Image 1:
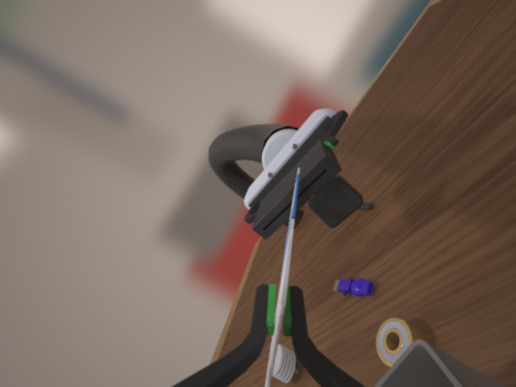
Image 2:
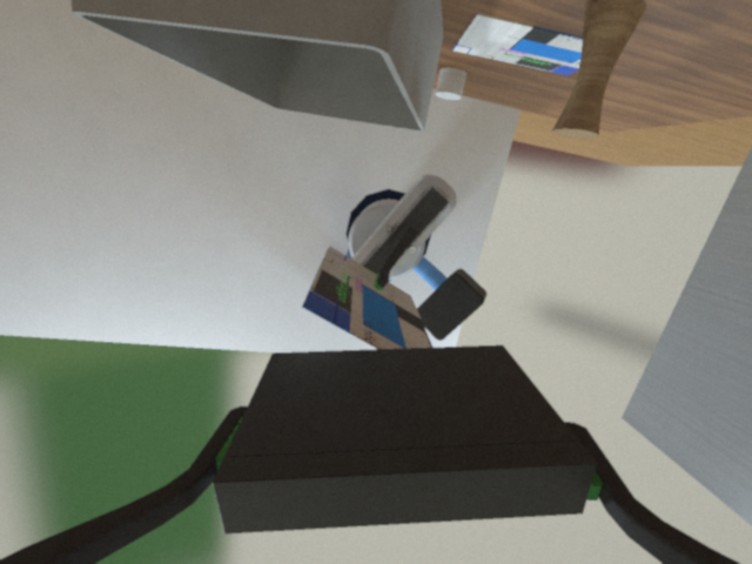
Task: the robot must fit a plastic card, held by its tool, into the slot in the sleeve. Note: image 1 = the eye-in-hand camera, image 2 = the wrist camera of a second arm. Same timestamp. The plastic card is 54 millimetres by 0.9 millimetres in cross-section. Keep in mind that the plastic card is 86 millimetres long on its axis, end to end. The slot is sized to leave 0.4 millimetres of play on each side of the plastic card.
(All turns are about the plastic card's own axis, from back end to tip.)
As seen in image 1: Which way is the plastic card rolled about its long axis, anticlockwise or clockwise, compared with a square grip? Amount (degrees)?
Clockwise, 6°

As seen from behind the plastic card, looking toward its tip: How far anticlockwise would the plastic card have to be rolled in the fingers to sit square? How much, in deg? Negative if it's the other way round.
6

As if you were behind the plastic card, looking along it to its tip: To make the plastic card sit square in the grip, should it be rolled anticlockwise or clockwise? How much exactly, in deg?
Anticlockwise, 6°
